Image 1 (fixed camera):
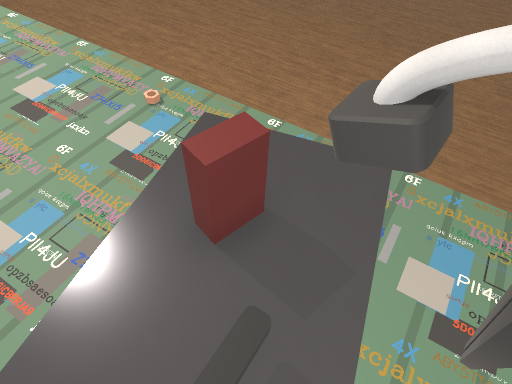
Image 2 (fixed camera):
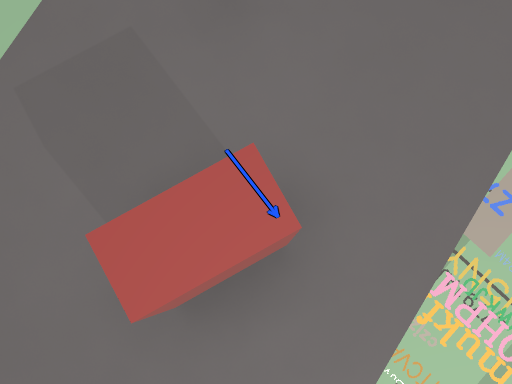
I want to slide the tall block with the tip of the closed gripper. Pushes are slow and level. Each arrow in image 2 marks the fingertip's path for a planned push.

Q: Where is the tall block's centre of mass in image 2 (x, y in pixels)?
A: (206, 240)
